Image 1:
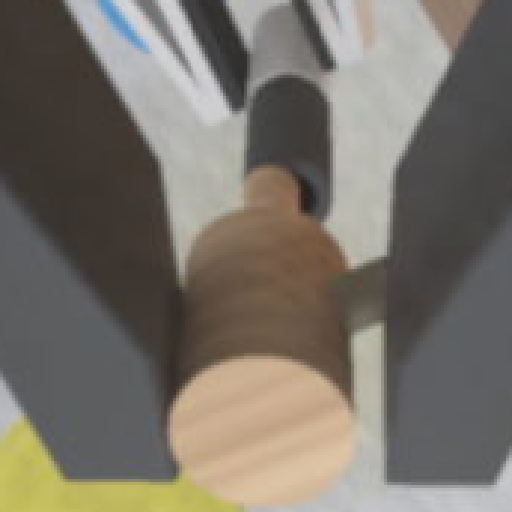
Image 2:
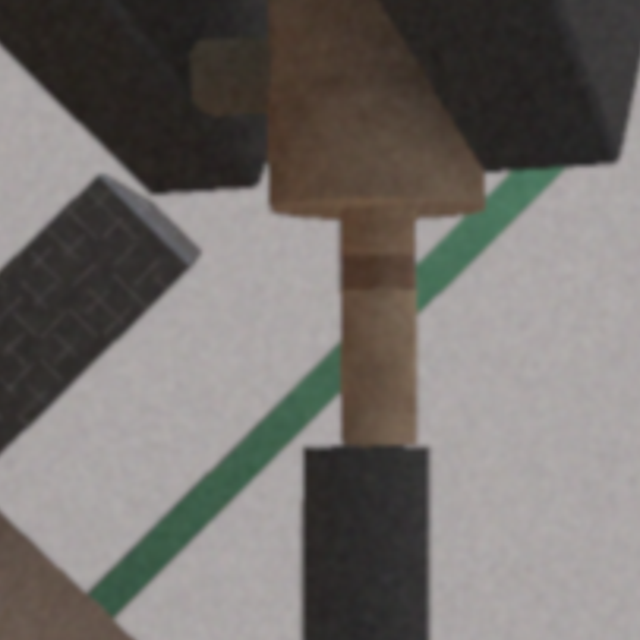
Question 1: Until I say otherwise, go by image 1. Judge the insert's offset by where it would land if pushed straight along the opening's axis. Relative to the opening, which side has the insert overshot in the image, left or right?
Left

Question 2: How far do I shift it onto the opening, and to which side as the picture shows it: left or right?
2 mm to the right

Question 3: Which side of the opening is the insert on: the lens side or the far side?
the lens side

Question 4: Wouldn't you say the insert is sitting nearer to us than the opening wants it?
Yes

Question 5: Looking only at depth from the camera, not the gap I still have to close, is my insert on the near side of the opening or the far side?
It's on the near side.
